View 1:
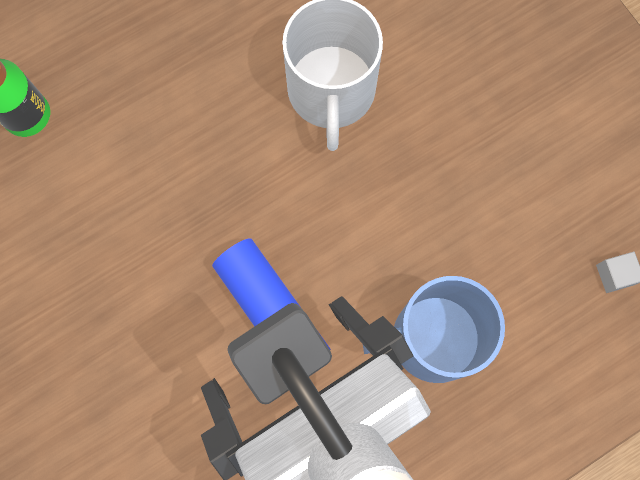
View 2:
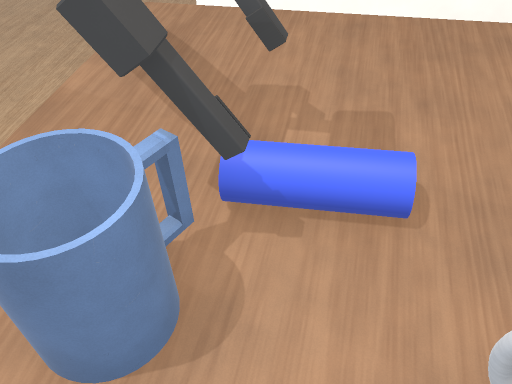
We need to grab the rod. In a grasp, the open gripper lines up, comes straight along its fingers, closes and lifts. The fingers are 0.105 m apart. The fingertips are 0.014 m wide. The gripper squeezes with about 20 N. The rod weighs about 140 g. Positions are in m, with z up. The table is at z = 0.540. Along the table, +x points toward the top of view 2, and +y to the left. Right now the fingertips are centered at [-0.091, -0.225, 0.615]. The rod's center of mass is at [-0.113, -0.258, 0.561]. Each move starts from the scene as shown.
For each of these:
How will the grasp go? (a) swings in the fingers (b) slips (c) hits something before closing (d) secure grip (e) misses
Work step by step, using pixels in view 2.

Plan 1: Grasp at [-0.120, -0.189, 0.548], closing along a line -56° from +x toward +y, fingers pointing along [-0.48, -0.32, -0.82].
Open fingertips: [136, 236] and [275, 170]
Their height above the table: 0.008 m
Way in: a finger hits the rod at [272, 149].
Answer: c

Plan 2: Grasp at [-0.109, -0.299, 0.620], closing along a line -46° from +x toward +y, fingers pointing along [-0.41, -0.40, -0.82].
Open fingertips: [333, 134] and [442, 59]
Their height above the table: 0.080 m
Way in: clear.
Between the pads: nothing. They close 0.041 m short of it.
Answer: e

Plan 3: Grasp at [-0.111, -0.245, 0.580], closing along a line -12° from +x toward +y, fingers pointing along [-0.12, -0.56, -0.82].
Open fingertips: [281, 213] and [307, 106]
Their height above the table: 0.040 m
Way in: clear.
The fingers overlap it by 0.007 m from their tips.
They meet a corner or a slope.
That's too steep for friction to hold.
Answer: b

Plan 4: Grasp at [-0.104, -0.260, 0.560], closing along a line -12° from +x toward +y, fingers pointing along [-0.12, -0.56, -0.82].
Open fingertips: [306, 227] and [326, 122]
Their height above the table: 0.020 m
Way in: clear.
The fingers overlap it by 0.031 m from their tips.
Width at the pads: 0.041 m
Once gripped, the pads press on it head-on.
Weight: about 140 g
Center of mass: [315, 177]
The pads can hold that.
Answer: d

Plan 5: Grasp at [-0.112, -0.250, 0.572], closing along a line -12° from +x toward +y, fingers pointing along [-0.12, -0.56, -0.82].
Open fingertips: [289, 224] and [313, 116]
Their height above the table: 0.032 m
Way in: clear.
The fingers overlap it by 0.016 m from their tips.
Width at the pads: 0.038 m
Once gripped, the pads press on it about 25° from head-on.
Weight: about 140 g
Center of mass: [315, 177]
The pads can hold that.
Answer: d

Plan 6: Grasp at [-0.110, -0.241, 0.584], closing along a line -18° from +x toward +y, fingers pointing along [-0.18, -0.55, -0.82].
Open fingertips: [263, 206] and [308, 101]
Their height above the table: 0.044 m
Way in: clear.
The fingers overlap it by 0.002 m from their tips.
They meet a corner or a slope.
That's too steep for friction to hold.
Answer: b
